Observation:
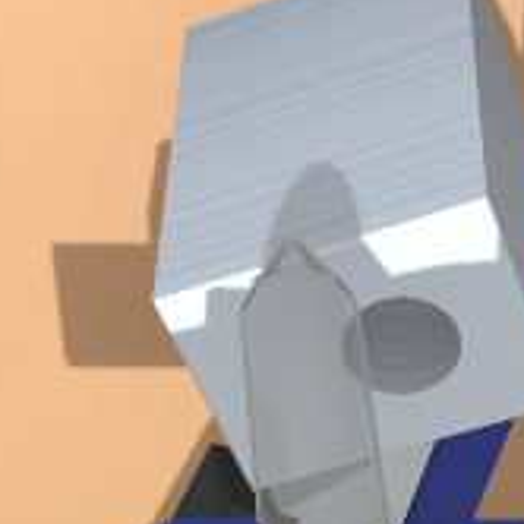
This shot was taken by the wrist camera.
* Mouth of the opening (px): (401, 346)
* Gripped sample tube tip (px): (291, 249)
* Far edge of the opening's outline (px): (400, 394)
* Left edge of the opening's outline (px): (341, 346)
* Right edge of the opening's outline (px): (461, 346)
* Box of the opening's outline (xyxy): [341, 297, 461, 394]
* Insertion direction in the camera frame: [0.00, -0.68, 0.73]
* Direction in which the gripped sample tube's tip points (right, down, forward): [-0.09, -0.73, 0.68]
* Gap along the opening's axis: 0.0022 m
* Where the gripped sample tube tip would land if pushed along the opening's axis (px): (291, 235)
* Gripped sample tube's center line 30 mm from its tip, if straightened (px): (283, 477)
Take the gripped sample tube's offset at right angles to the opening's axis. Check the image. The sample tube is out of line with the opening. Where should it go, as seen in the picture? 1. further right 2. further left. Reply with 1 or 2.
1
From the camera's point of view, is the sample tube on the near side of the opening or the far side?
The near side.
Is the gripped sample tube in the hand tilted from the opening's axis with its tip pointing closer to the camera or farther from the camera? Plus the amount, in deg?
Closer, 4°
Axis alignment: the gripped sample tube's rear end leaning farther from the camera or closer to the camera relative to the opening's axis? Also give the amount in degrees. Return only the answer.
Farther, 4°
